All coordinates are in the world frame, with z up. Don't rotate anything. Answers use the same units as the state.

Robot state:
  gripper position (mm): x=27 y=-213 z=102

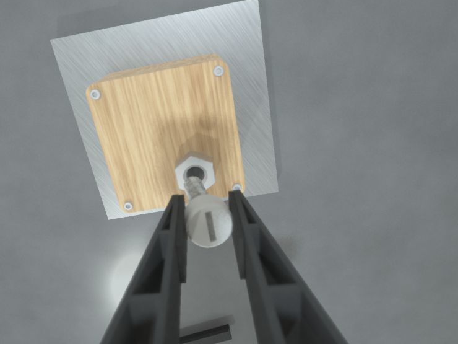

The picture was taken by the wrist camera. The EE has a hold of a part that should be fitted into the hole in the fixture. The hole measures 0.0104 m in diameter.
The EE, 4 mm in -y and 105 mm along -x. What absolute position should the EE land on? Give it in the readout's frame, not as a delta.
x=-78 y=-217 z=102

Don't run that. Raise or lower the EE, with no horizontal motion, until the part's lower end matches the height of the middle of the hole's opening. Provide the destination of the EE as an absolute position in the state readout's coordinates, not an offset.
x=27 y=-213 z=90
